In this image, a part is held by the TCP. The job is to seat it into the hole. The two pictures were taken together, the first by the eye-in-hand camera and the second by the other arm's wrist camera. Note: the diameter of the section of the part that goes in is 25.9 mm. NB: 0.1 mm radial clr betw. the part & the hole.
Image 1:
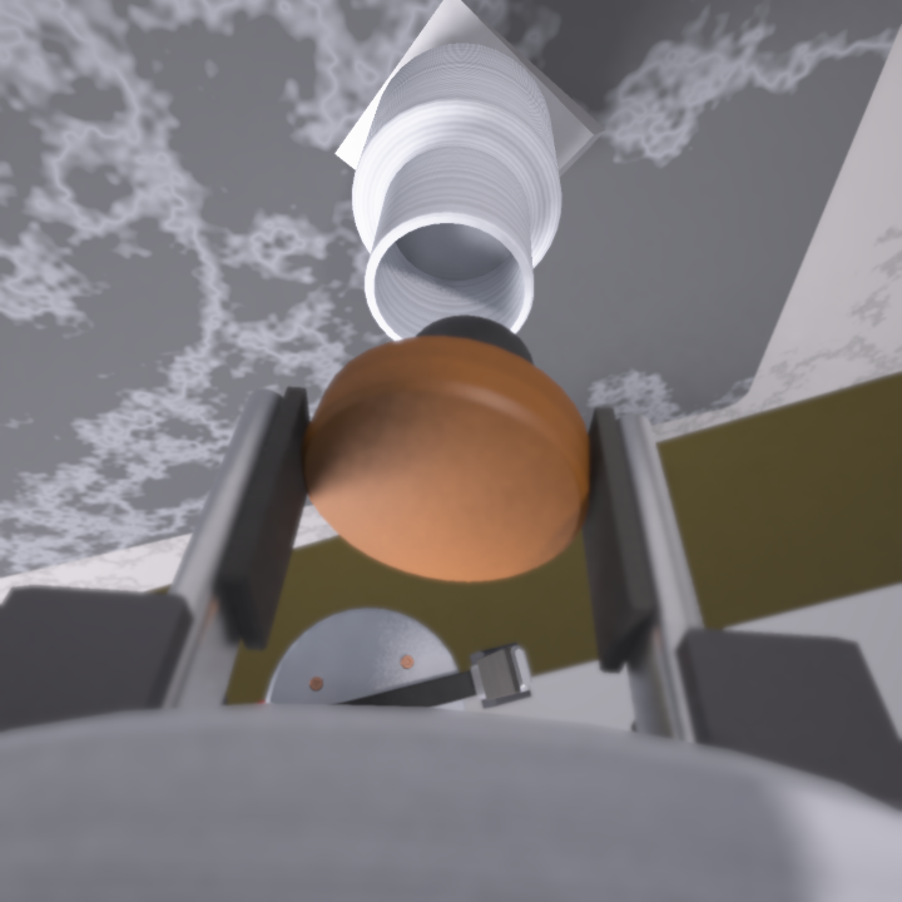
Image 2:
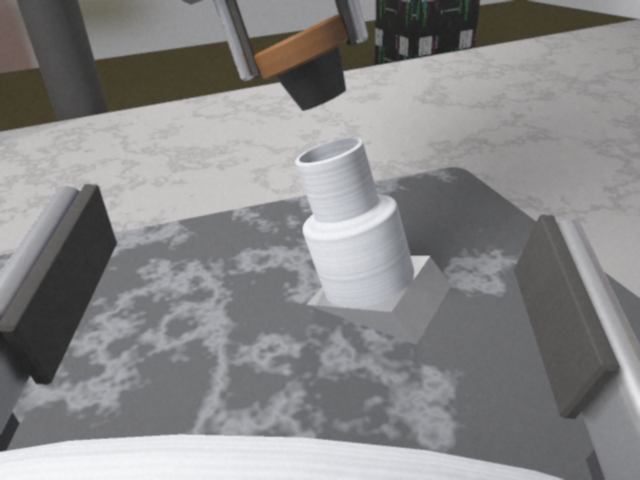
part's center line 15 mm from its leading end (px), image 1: x=454, y=437
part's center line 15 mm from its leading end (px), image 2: x=308, y=63
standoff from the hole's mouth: 20.1 mm
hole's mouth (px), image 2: x=328, y=150
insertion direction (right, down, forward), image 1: [0.05, -0.72, 0.69]
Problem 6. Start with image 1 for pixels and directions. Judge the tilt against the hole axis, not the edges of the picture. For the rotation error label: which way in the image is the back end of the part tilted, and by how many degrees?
Left, 7°
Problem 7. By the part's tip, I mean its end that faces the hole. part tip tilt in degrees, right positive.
7
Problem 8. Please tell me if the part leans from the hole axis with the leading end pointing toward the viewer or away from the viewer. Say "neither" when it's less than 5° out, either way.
neither
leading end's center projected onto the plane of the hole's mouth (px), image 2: x=338, y=147
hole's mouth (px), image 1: x=449, y=294
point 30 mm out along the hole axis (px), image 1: x=438, y=412
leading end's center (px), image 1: x=470, y=370
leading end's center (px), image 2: x=323, y=99
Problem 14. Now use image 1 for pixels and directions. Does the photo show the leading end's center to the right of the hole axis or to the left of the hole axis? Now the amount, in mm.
4.2 mm right
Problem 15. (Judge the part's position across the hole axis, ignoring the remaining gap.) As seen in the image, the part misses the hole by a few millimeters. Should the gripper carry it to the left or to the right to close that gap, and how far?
To the left, 4.2 mm
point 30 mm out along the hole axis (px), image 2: x=306, y=78
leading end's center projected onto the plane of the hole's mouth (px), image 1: x=473, y=296
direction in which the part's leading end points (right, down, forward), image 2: [0.41, 0.83, 0.37]
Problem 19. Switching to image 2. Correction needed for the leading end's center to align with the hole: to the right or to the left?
left
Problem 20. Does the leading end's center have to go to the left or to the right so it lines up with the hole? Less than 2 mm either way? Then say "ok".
left
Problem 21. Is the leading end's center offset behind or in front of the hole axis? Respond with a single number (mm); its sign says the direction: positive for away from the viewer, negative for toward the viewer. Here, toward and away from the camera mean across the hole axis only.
0.0
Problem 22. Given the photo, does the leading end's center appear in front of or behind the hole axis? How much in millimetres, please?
0.0 mm
